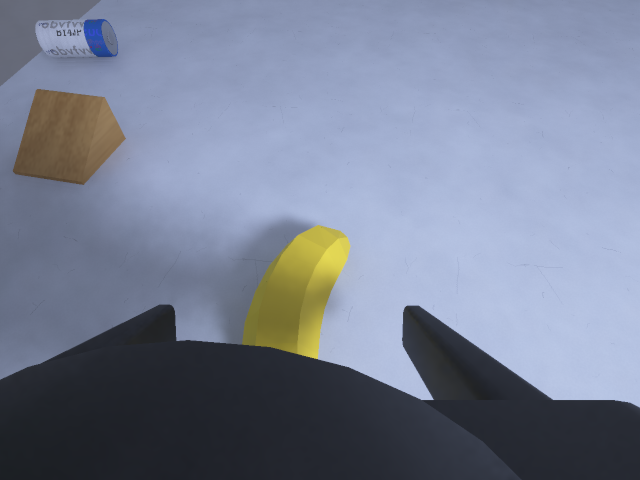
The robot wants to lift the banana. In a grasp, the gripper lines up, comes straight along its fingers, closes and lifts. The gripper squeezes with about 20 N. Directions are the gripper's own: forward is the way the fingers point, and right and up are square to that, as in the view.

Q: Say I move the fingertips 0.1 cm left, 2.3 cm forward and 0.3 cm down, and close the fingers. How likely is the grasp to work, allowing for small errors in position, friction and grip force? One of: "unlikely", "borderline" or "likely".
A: borderline
